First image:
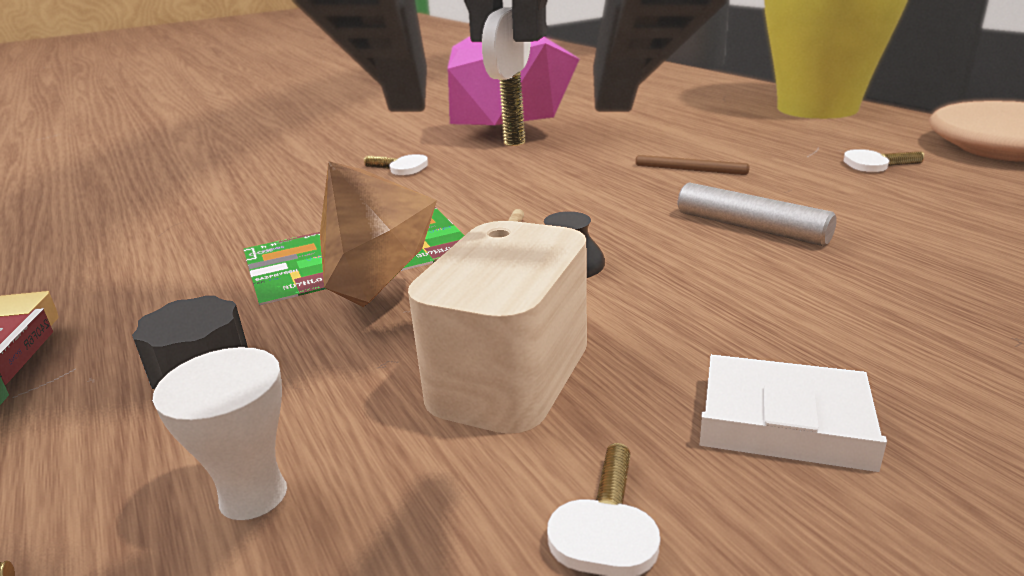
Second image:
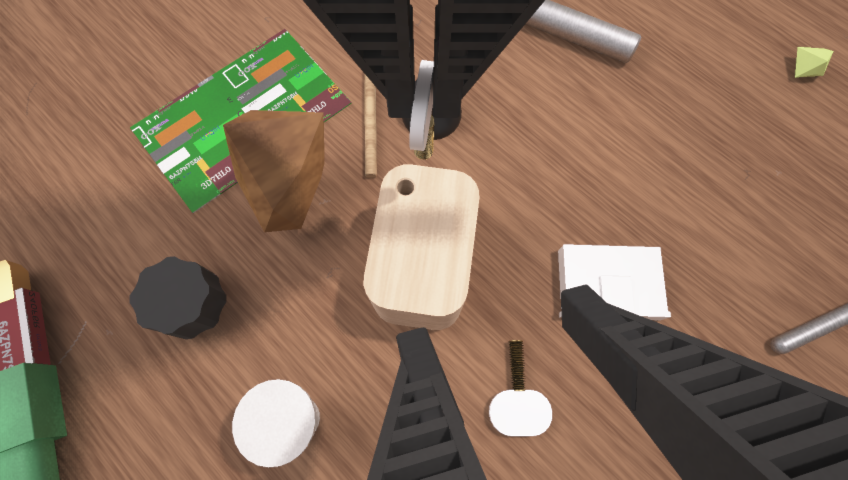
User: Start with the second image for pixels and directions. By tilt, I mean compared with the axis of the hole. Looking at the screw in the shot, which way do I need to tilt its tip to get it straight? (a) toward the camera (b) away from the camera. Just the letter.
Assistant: a
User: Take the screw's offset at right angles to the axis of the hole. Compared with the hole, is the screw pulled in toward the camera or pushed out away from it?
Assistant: Pulled in
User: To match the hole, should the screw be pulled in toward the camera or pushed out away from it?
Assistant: Pushed out
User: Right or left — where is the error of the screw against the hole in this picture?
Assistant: Right
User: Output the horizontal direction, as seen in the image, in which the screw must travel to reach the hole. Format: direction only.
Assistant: left
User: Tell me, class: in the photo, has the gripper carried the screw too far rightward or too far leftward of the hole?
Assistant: It has carried it too far rightward.
